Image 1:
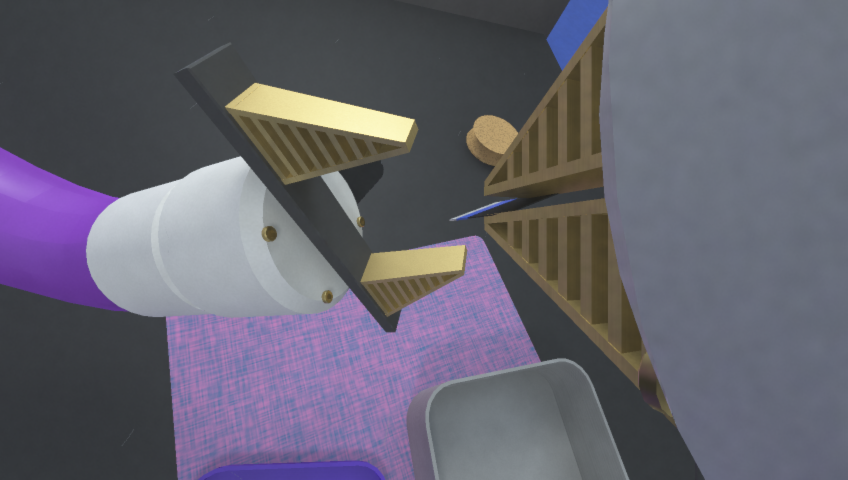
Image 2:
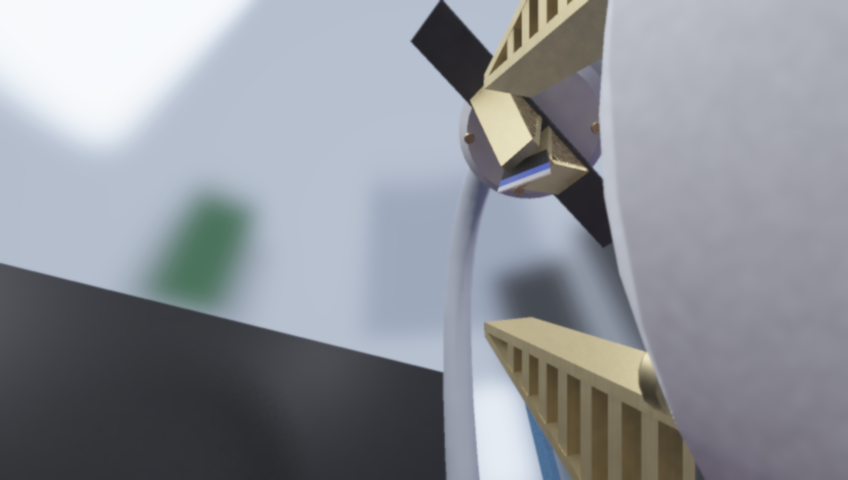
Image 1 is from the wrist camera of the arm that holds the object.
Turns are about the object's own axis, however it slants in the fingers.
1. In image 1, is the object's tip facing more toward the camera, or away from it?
away
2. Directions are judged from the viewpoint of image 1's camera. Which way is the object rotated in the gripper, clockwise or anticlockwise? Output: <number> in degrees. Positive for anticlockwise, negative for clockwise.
19.8
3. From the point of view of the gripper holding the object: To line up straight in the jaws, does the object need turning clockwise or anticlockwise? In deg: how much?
clockwise, 19.8 degrees
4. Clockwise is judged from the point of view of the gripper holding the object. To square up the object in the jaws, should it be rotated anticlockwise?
no
